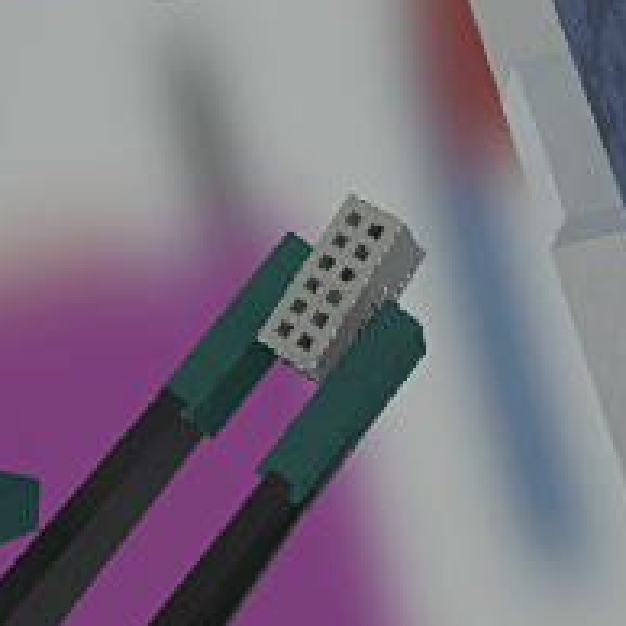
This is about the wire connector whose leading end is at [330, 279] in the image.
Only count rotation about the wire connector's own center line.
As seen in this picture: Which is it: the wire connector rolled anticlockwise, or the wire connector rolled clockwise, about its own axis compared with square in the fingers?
Anticlockwise

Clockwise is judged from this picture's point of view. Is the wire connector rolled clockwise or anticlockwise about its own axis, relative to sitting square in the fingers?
Anticlockwise
